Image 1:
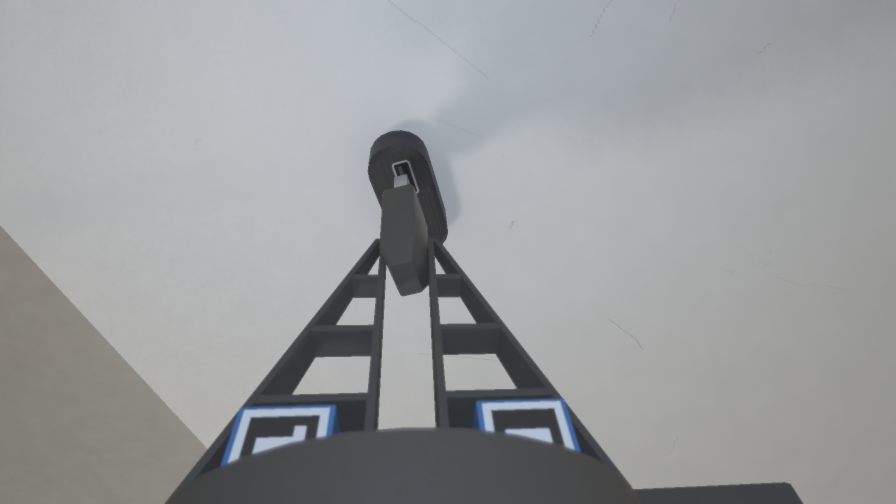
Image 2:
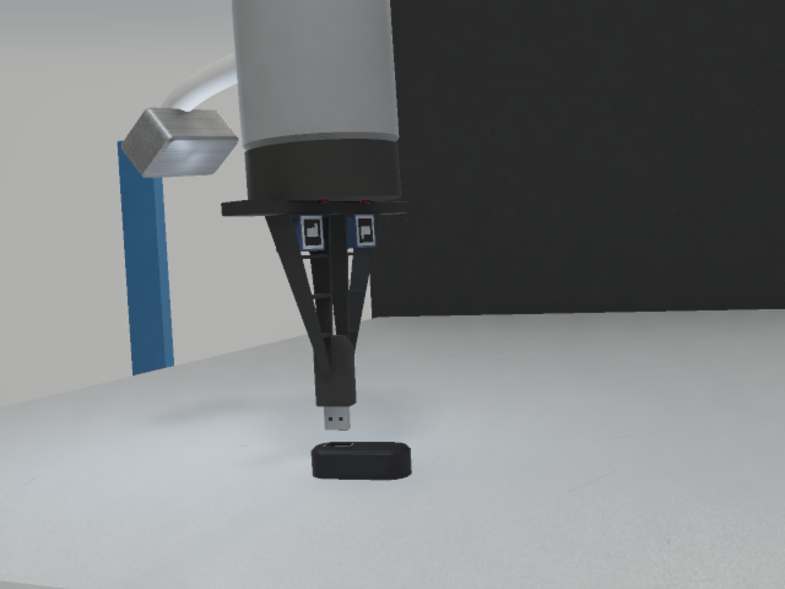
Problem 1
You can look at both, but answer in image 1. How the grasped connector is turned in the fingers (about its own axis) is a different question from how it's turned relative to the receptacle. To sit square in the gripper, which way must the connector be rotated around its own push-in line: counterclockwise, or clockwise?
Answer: It must be rotated clockwise, by 17 degrees.

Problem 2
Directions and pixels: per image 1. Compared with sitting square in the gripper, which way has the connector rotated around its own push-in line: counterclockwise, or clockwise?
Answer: It has rotated counterclockwise, by 17 degrees.
